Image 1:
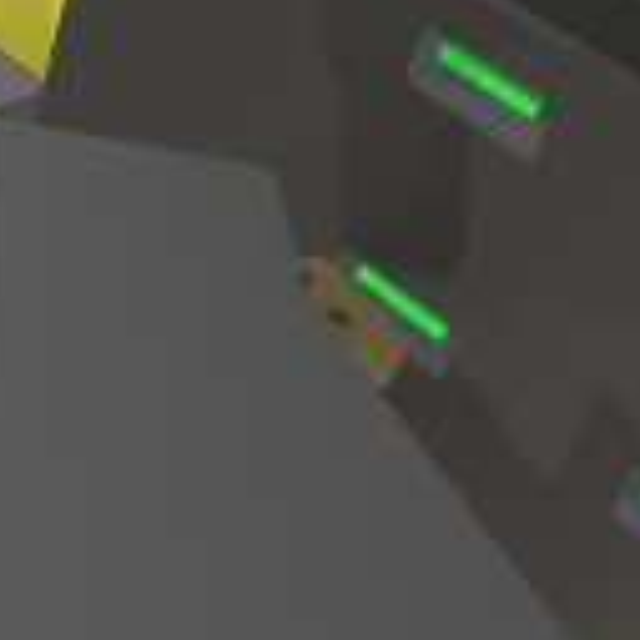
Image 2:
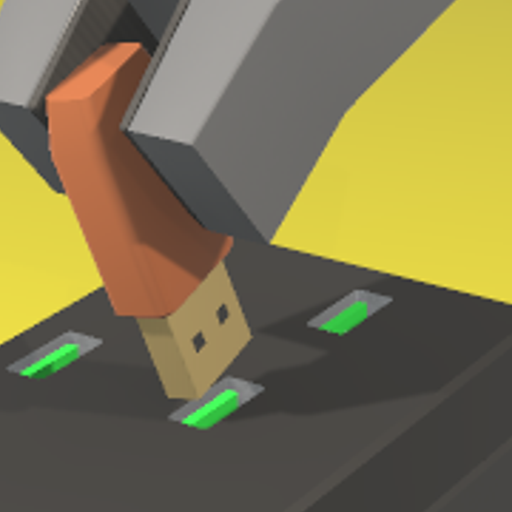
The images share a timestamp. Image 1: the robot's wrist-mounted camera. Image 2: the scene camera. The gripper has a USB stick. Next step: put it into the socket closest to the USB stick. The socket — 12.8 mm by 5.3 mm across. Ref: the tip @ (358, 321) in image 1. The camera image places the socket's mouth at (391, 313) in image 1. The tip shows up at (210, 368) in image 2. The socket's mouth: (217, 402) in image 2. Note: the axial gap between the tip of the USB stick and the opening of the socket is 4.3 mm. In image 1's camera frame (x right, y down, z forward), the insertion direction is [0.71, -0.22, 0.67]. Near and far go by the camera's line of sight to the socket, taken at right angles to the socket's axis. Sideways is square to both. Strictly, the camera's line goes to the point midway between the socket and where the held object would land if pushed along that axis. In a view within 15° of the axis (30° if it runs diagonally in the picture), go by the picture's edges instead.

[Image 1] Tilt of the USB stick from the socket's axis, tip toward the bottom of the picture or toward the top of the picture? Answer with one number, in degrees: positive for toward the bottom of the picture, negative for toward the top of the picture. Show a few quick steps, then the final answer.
Tip at (358, 321)
10 mm back along its center line: (269, 318)
If it were straight, that would be at (281, 360)
The difference has a component of 43.0 px toward the top of the picture
At about 12.73 px/mm, that's 43.0 / 12.73 = 3.4 mm
Its rear end leans asin(3.4 / 10) = 20° that way, so its tip points toward the bottom of the picture
Answer: 20
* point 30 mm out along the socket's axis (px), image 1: (149, 439)
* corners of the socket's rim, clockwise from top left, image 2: (165, 417), (227, 376), (266, 387), (205, 429)
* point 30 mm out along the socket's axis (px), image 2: (218, 152)
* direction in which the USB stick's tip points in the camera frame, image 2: [0.33, 0.84, 0.44]
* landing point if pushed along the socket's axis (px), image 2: (210, 402)
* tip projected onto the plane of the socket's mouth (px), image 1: (388, 305)

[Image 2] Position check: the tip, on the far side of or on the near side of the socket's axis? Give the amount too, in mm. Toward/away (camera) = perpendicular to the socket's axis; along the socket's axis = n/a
near side, 0.1 mm

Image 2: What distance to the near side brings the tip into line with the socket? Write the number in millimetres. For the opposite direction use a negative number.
-0.1
